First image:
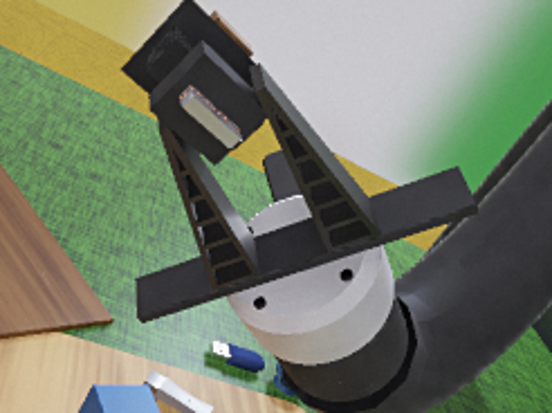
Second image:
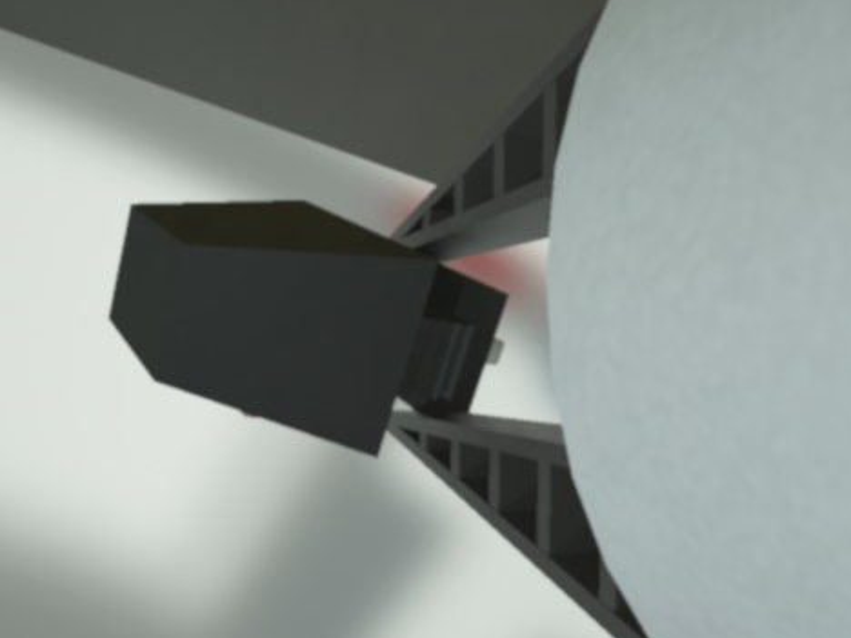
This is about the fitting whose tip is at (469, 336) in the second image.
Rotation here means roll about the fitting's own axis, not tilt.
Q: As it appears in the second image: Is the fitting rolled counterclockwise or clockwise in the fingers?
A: clockwise
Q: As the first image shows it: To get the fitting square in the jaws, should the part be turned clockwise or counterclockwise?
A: clockwise
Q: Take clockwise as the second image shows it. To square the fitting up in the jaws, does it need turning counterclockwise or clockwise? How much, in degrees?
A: counterclockwise, 21°
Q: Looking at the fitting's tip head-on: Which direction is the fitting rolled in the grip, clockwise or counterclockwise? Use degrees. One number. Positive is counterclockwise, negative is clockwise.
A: 21
